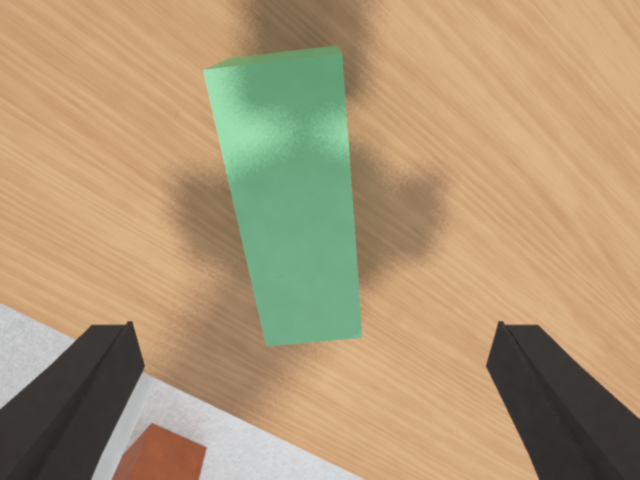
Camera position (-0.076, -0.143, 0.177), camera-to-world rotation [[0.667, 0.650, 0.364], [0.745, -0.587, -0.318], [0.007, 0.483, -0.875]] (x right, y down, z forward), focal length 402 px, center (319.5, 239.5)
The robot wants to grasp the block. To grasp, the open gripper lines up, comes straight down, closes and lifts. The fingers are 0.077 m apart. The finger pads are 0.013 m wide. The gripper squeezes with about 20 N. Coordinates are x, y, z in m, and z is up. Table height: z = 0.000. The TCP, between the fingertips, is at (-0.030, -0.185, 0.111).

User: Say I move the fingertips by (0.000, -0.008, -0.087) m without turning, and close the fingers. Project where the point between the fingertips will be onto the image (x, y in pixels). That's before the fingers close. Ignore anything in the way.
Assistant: (301, 204)

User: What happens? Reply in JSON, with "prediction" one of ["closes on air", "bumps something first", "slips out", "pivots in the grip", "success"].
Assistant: {"prediction": "success"}

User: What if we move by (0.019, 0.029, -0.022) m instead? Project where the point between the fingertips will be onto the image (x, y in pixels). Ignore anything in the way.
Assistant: (447, 268)
